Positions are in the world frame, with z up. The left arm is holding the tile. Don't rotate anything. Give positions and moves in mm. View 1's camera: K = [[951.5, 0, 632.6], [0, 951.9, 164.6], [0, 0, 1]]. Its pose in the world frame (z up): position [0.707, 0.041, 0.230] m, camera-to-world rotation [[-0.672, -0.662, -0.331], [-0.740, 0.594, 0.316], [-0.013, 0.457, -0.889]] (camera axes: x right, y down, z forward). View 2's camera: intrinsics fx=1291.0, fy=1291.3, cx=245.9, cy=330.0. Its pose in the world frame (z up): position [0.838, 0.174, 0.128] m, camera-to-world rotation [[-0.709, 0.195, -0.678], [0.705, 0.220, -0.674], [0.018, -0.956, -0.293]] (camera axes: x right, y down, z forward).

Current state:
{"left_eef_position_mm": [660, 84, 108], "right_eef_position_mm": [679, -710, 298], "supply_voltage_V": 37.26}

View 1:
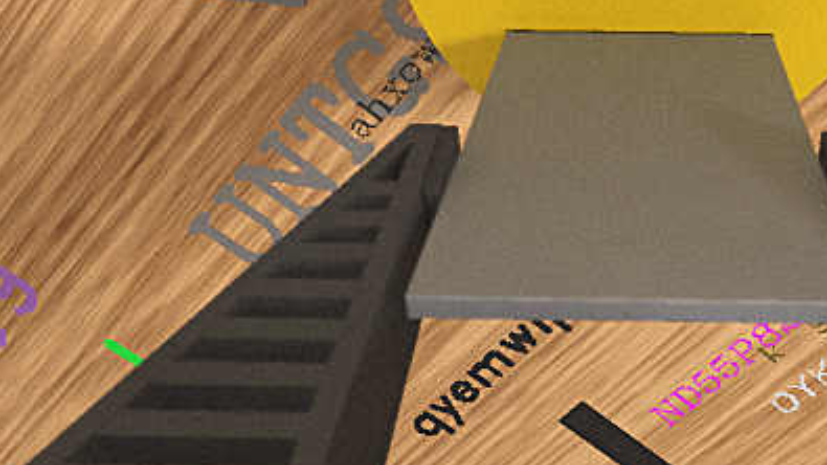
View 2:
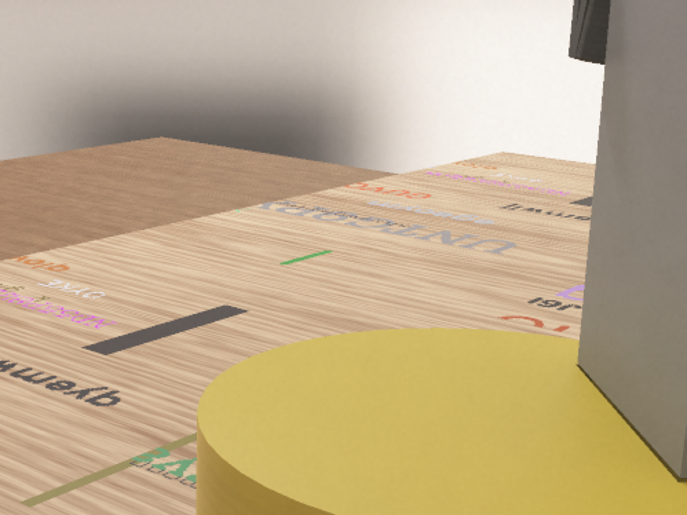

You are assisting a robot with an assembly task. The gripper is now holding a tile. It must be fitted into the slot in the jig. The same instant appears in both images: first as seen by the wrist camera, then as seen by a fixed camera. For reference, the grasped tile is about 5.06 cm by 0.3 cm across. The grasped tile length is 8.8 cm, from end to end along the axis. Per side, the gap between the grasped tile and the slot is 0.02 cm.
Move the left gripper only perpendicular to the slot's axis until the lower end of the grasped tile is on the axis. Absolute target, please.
[660, 84, 108]
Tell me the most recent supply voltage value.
37.26 V
